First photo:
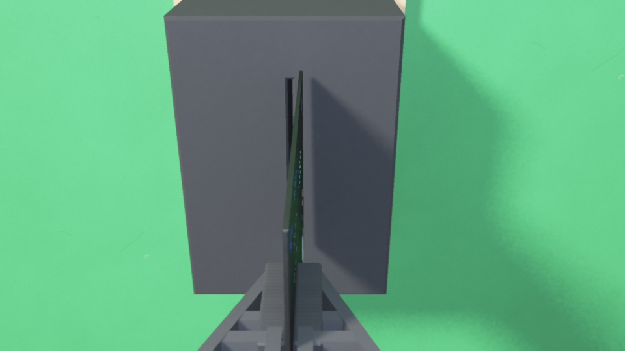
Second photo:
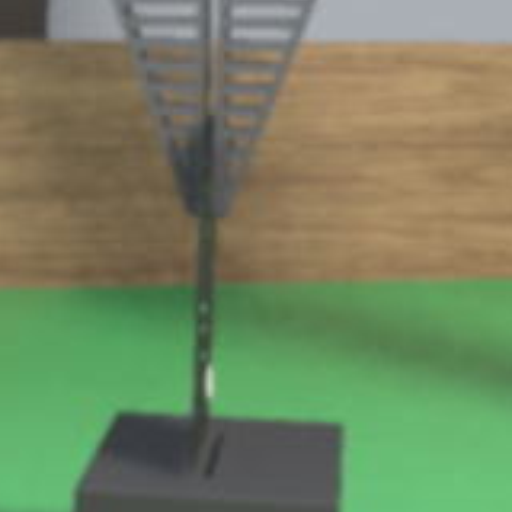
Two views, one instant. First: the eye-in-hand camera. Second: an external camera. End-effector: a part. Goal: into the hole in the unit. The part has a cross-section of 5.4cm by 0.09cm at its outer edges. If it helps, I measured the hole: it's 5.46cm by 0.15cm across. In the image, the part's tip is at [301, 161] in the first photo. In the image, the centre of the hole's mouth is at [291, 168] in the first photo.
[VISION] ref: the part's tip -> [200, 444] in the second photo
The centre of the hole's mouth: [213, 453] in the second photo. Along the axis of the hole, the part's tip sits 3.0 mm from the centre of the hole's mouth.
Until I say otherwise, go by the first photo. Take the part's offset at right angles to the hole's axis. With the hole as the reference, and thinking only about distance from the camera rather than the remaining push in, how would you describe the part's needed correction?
Further from the camera
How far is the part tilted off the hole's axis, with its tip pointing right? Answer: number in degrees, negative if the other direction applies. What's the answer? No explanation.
1
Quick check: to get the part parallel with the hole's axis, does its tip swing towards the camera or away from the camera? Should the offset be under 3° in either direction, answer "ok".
ok
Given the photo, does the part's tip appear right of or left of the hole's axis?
Right
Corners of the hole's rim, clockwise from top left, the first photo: [287, 82], [292, 82], [295, 243], [290, 243]
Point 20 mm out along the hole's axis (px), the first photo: [289, 200]
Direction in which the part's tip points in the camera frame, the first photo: [0.01, -0.42, 0.91]
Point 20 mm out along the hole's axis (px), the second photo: [215, 378]
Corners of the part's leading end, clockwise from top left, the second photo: [205, 421], [209, 421], [194, 469], [190, 468]
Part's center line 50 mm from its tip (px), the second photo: [206, 254]
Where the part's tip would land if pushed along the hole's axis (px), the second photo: [200, 455]
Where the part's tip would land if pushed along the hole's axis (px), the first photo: [301, 157]
